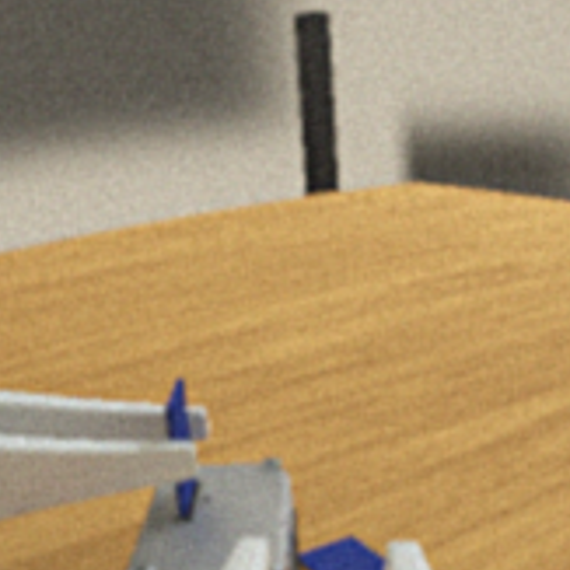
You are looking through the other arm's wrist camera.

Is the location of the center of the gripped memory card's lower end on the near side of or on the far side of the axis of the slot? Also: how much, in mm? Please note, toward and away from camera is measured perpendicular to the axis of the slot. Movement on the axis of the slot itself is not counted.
Hard to tell from this view: somewhere between 2.0 mm to the near side and 8.0 mm to the far side. A closer look or another angle would help.
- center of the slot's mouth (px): (188, 500)
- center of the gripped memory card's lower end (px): (187, 497)
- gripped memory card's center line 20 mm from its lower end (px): (179, 432)
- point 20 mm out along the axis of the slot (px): (179, 436)
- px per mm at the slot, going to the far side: 1.5
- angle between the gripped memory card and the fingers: 90°
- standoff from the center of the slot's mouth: 1.1 mm
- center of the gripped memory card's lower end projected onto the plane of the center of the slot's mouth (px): (188, 500)
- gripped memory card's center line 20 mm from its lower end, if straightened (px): (179, 432)
